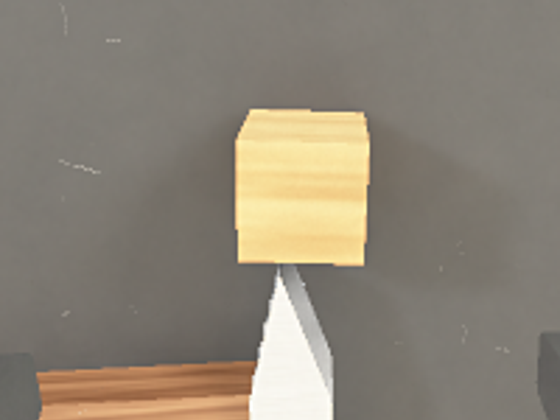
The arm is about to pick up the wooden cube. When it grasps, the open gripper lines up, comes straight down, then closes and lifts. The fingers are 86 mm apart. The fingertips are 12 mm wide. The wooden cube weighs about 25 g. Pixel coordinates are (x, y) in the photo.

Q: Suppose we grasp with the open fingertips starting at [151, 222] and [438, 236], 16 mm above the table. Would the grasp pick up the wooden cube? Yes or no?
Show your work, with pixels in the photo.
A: Way in: clear.
The fingers overlap it by 19 mm from their tips.
Width at the pads: 34 mm
Once gripped, the pads press on it head-on.
Weight: about 25 g
Center of mass: [304, 183], 16 mm horizontally from the middle of where it's gripped
The pads can hold that.
Answer: Yes
